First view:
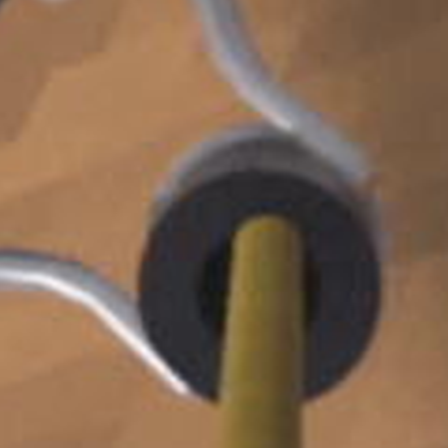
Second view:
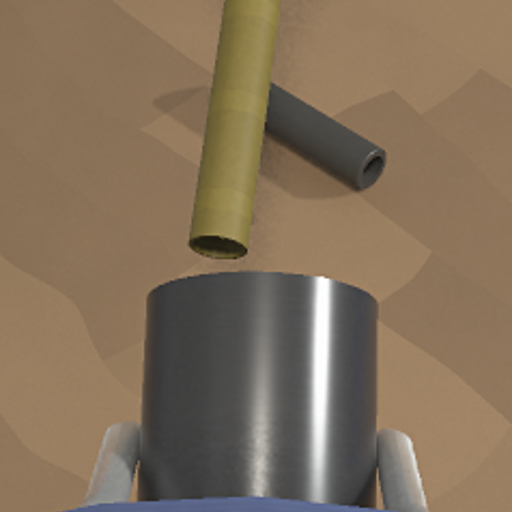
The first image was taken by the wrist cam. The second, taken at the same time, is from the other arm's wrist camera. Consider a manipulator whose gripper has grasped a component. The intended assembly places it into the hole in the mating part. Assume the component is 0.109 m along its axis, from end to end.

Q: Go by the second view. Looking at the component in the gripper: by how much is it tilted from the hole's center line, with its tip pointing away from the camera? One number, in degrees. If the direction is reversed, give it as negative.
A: -4
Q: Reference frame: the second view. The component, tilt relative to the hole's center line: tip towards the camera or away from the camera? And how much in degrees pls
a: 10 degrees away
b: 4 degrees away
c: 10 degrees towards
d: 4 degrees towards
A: d
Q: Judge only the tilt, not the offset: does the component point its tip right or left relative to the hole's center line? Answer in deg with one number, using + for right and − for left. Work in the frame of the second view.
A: -5
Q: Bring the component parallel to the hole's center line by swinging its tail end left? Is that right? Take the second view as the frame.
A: Yes
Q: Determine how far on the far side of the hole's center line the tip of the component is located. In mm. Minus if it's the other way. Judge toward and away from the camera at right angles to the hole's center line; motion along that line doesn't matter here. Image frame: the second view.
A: -2.3
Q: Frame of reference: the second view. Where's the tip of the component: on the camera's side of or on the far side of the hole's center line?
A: Camera's side
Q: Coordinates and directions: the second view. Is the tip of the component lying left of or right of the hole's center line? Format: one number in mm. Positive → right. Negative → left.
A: -4.9
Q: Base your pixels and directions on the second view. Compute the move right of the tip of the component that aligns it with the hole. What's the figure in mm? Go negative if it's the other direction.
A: 4.9
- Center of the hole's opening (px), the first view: (259, 292)
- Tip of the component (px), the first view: (268, 247)
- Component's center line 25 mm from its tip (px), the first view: (264, 325)
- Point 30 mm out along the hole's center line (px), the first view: (250, 350)
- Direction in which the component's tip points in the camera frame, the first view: [0.02, -0.37, 0.93]
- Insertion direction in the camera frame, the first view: [0.02, -0.25, 0.97]
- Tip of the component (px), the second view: (217, 247)
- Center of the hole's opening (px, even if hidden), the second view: (262, 305)
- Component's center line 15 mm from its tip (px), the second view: (235, 120)
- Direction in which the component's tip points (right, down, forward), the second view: [-0.12, 0.95, -0.28]
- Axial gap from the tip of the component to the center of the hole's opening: 5.5 mm
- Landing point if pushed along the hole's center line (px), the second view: (215, 297)
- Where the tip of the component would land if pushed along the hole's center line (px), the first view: (269, 239)
